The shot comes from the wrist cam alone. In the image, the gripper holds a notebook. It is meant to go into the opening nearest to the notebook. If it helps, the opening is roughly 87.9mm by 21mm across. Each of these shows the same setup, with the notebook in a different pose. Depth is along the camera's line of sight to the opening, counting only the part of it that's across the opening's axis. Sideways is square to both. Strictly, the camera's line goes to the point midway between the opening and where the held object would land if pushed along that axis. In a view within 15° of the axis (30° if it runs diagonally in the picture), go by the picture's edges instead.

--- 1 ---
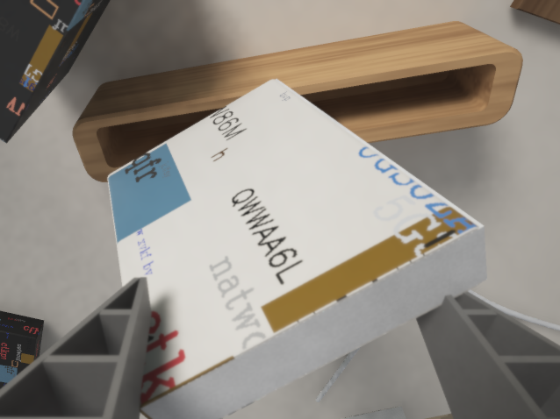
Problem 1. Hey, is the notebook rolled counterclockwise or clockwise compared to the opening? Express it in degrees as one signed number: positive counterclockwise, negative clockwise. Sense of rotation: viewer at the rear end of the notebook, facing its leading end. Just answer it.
+16
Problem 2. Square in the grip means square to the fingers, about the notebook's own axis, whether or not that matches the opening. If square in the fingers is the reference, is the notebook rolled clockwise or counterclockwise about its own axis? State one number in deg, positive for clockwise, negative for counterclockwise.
-26
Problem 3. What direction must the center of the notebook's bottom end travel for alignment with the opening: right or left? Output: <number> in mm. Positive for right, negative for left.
-4.3
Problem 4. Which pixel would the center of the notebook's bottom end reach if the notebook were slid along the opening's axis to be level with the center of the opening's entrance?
(199, 135)
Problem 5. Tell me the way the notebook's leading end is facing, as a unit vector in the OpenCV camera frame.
[-0.25, -0.58, 0.78]

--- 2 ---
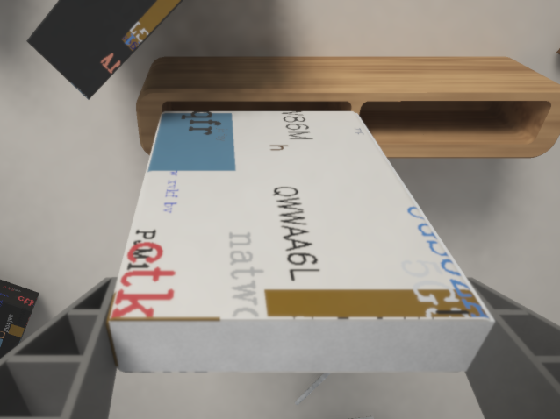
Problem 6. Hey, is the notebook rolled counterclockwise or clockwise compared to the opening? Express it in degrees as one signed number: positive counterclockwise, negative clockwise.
0
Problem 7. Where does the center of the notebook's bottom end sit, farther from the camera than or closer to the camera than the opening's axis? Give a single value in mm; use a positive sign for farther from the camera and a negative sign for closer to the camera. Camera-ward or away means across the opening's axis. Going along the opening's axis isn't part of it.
0.0
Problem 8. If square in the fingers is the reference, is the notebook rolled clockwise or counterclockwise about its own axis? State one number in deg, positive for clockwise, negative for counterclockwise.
0
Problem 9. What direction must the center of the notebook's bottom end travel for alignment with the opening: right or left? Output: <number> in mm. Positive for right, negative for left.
0.0
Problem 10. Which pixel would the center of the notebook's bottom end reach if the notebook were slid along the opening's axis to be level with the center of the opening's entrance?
(255, 123)
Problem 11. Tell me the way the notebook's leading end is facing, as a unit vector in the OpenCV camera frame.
[0.00, -0.63, 0.77]

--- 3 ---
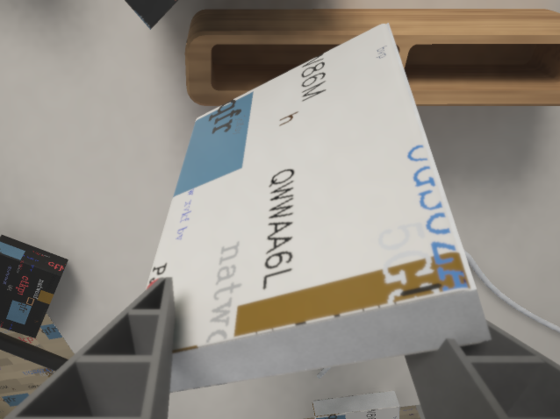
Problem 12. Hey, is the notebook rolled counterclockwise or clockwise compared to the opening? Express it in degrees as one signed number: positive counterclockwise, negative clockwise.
+31
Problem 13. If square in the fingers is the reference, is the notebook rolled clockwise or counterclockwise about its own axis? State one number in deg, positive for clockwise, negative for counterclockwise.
-32
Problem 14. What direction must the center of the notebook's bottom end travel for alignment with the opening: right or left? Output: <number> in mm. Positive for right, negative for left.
+10.1
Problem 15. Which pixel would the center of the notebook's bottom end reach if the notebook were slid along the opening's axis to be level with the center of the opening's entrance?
(281, 73)
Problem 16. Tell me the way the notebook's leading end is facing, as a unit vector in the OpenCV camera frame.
[0.13, -0.75, 0.65]

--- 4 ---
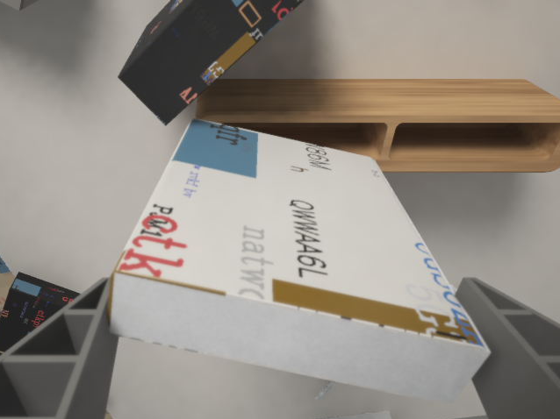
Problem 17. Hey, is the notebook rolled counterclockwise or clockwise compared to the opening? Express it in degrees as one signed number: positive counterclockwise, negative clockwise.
-11
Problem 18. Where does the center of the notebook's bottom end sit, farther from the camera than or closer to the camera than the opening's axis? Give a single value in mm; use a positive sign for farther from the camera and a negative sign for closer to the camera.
-10.2
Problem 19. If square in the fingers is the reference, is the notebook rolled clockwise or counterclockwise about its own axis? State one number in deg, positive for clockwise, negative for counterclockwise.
+11
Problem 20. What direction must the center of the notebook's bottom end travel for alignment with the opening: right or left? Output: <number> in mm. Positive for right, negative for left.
+12.9
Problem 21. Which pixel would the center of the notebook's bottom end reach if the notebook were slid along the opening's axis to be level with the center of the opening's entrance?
(271, 132)
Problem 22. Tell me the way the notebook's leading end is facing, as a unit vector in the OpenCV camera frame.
[0.09, -0.54, 0.84]

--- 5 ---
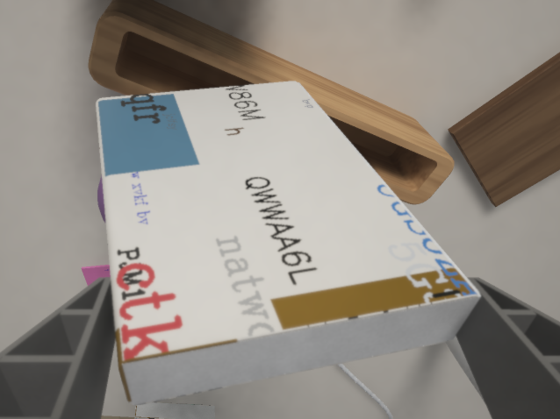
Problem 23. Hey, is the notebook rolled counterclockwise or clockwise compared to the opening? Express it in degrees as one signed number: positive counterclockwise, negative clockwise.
+23
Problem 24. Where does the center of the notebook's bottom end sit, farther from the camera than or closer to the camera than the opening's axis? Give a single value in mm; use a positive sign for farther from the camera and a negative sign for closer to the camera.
-1.0
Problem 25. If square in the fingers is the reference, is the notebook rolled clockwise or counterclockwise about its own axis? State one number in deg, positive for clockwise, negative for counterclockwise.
+1
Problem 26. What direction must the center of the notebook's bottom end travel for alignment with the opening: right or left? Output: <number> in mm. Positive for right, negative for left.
+3.5
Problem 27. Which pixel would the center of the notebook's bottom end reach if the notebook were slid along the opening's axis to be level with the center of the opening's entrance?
(200, 86)
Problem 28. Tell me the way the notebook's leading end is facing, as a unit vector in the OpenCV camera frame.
[-0.23, -0.69, 0.68]

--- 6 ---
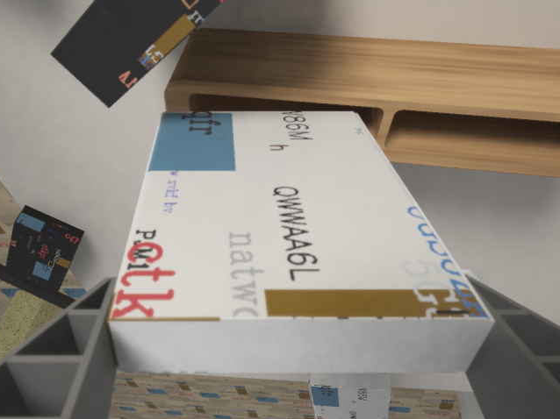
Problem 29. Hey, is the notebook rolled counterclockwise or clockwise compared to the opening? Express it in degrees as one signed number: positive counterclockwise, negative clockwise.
0
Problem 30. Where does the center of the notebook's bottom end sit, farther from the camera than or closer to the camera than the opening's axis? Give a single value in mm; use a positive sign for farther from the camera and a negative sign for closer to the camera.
+1.1
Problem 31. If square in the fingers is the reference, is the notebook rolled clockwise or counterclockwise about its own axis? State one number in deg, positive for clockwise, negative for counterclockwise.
0
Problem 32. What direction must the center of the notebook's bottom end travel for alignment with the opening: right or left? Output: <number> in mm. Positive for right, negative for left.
+10.2
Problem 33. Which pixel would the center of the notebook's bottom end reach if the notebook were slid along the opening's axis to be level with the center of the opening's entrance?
(260, 119)
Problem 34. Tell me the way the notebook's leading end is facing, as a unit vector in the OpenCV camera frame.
[0.00, -0.63, 0.77]

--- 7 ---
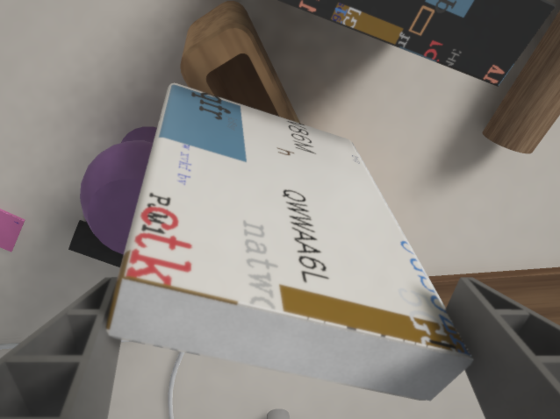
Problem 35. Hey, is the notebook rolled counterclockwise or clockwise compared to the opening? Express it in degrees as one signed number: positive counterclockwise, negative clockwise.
+42
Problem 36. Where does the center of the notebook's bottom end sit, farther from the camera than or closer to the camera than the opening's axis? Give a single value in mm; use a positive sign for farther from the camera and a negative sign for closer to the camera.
-11.5
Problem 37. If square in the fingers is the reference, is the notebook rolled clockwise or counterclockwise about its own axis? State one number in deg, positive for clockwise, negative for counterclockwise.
+18
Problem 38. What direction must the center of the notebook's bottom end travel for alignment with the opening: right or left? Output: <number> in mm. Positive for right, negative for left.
+4.2
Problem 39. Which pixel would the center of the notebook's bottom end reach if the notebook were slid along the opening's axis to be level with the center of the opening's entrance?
(256, 126)
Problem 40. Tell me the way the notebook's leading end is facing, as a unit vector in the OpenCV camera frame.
[0.00, -0.63, 0.77]

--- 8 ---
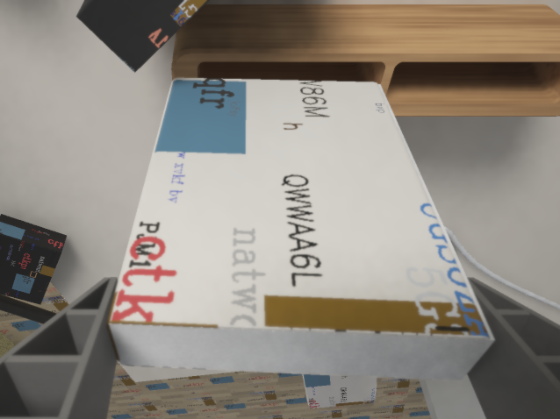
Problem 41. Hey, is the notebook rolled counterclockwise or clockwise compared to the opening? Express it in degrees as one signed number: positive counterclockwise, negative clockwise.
0
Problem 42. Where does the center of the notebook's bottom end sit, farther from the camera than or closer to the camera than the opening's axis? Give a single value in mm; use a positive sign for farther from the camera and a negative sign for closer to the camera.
-8.0
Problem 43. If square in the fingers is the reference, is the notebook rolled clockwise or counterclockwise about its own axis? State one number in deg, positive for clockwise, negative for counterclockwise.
0
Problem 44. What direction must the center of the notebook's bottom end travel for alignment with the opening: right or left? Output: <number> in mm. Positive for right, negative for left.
+8.7
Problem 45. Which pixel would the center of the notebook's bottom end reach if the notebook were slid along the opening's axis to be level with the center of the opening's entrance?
(268, 72)
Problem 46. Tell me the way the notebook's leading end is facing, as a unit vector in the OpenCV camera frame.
[0.05, -0.73, 0.68]
